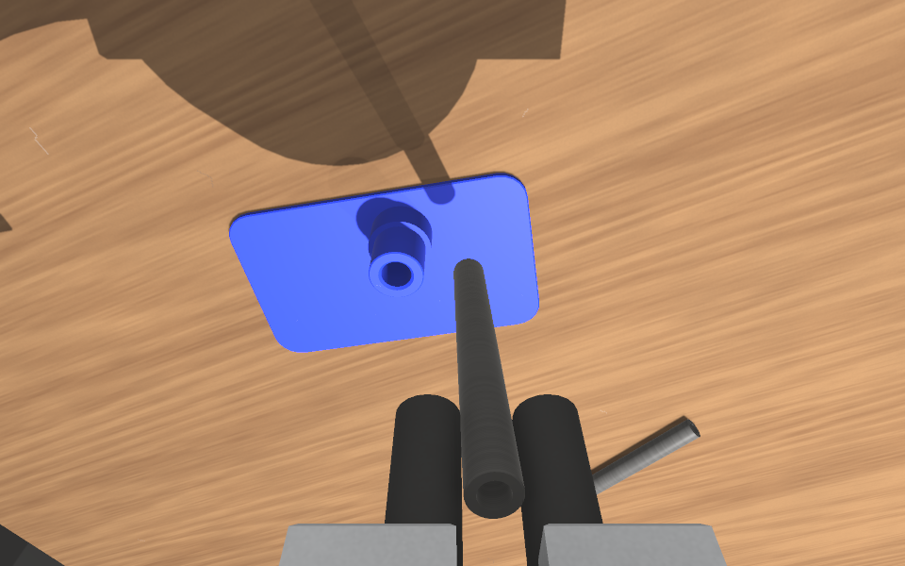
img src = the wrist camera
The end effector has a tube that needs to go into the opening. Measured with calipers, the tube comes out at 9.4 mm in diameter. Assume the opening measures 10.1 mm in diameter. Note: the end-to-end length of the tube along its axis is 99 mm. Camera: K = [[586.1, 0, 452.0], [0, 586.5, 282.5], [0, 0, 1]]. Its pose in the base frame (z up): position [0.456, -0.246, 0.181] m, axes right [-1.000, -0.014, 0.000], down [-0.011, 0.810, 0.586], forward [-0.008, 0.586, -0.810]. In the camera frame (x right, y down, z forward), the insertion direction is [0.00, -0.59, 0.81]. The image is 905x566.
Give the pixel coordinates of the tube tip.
[468, 272]
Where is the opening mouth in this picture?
[396, 275]
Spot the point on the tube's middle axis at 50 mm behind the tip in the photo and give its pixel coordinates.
[477, 347]
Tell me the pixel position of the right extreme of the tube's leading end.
[483, 273]
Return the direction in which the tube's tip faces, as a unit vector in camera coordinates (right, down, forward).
[-0.01, -0.36, 0.93]
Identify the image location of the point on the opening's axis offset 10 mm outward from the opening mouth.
[393, 294]
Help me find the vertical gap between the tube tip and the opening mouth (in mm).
10.1 mm
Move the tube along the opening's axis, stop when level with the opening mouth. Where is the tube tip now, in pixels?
[467, 255]
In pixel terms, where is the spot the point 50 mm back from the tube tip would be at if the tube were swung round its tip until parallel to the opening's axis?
[473, 392]
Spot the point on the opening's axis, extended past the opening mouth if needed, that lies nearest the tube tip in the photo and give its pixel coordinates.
[393, 294]
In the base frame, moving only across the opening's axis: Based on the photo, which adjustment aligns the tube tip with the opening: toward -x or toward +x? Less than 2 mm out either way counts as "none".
+x
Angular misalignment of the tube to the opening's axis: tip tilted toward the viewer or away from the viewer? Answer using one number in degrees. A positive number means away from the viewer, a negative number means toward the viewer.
15.0
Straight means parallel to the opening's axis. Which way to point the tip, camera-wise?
Toward the camera.
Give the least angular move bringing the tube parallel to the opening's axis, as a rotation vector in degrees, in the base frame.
[-15, 1, 0]
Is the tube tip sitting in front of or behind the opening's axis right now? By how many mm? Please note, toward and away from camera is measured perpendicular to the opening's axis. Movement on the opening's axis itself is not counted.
in front, 9.8 mm
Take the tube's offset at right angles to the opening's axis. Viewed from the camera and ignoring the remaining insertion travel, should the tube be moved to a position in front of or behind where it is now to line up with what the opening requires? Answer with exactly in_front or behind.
behind
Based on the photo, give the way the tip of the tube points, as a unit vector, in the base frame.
[0.01, 0.26, -0.97]
